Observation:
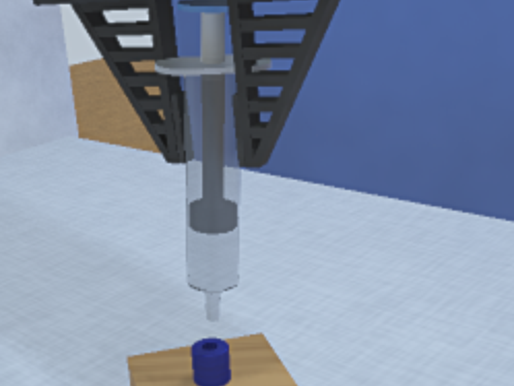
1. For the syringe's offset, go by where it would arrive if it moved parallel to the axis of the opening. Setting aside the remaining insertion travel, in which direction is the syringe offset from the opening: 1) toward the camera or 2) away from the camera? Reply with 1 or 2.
1
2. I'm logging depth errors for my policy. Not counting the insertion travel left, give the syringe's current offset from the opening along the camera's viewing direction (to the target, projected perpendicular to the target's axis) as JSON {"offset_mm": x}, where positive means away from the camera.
{"offset_mm": -3.3}
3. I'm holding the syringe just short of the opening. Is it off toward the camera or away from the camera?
It's off toward the camera.
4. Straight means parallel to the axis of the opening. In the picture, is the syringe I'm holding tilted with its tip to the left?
Yes
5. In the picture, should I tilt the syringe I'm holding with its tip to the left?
No
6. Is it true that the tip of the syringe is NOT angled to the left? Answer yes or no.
no
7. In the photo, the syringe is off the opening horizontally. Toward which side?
The right side
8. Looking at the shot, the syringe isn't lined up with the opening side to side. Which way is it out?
Right
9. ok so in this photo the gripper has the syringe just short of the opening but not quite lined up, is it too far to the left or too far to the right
too far to the right
